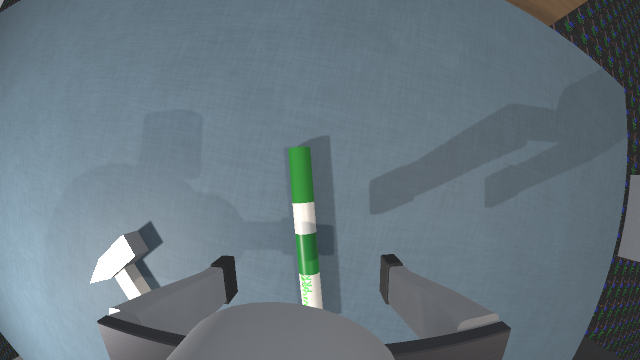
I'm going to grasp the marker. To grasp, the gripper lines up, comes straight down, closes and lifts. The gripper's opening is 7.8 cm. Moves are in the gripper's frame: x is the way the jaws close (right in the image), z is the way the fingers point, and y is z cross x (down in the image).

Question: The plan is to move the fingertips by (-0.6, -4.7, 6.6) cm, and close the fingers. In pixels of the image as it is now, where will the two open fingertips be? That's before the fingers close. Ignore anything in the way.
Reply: (252, 185) and (354, 183)

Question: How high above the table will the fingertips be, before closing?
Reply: 0.3 cm

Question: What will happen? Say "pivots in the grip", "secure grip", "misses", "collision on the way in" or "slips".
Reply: secure grip

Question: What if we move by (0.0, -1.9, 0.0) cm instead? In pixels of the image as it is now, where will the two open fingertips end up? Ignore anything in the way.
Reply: (233, 241) and (380, 239)
